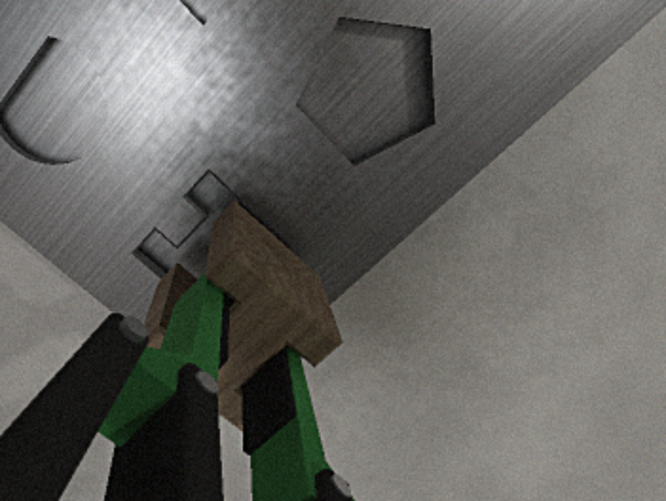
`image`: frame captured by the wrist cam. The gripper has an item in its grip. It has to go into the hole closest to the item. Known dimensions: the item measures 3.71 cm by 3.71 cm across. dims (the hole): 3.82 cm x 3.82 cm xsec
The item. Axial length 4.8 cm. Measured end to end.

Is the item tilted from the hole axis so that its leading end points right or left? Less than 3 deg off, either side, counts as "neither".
neither

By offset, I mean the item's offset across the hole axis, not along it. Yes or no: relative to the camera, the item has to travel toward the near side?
Yes

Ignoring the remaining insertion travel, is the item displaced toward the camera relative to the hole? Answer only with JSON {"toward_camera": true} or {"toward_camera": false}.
{"toward_camera": false}
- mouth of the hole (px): [212, 251]
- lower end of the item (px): [238, 278]
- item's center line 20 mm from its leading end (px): [238, 303]
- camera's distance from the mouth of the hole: 19.6 cm
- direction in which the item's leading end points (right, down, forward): [0.03, -0.41, 0.91]
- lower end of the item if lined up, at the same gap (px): [210, 264]
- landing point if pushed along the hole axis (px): [238, 264]
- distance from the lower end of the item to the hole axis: 10.2 mm
